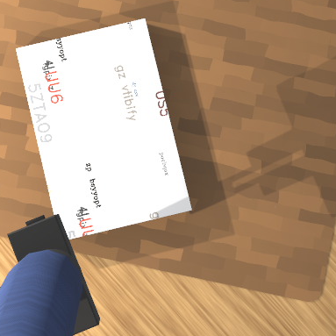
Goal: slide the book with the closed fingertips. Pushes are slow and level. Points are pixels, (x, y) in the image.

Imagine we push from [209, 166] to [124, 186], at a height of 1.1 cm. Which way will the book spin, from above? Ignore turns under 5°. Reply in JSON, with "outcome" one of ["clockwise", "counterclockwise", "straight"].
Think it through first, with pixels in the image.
In the image, it goes mostly left.
The center of mass is at [103, 129].
The push's line passes below the center of mass.
Pushing left, below the center of mass, turns it clockwise.
Answer: {"outcome": "clockwise"}
